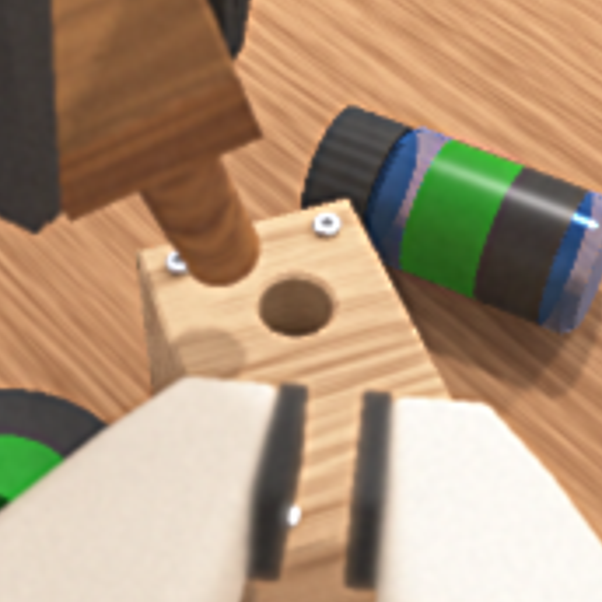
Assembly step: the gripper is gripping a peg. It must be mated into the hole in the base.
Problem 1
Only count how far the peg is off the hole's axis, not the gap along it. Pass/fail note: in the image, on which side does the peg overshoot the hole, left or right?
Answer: Left

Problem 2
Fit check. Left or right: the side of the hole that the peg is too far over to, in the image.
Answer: Left

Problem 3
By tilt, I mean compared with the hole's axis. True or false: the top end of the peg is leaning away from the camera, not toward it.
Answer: False

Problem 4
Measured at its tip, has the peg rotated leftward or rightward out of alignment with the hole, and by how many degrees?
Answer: Rightward, 11°
